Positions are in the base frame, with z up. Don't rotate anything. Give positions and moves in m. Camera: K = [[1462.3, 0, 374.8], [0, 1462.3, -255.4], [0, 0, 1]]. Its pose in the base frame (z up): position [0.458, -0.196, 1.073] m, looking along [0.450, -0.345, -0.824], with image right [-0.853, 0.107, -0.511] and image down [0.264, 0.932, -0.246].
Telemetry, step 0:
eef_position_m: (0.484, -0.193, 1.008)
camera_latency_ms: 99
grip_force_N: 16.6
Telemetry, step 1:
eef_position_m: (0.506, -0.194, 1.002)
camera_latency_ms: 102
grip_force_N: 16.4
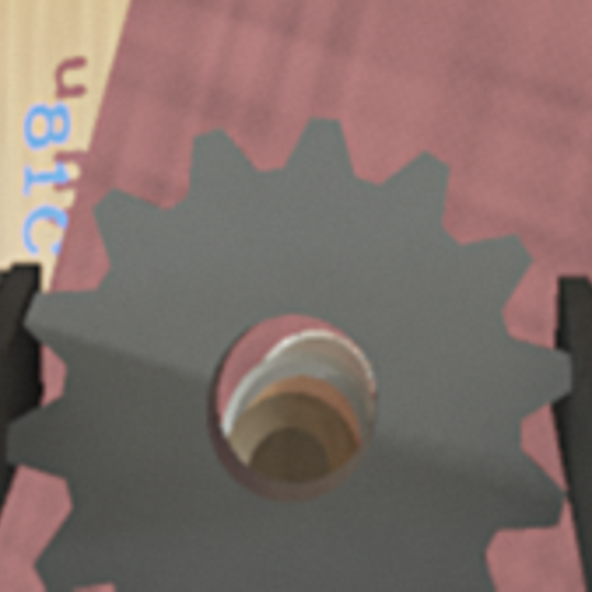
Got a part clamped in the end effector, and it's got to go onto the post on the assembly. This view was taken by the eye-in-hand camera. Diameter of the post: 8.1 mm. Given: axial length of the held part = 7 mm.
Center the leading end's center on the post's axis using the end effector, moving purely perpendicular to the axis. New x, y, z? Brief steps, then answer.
Now at (0.506, -0.194, 1.002)
Move by (0.001, 0.004, 0.001)
x: 0.506 + 0.001 = 0.507
y: -0.194 + 0.004 = -0.190
z: 1.002 + 0.001 = 1.003
Answer: (0.507, -0.190, 1.003)

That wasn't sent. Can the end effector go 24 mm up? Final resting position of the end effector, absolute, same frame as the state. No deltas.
(0.506, -0.194, 1.026)

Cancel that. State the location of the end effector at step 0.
(0.484, -0.193, 1.008)

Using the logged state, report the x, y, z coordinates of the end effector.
(0.506, -0.194, 1.002)
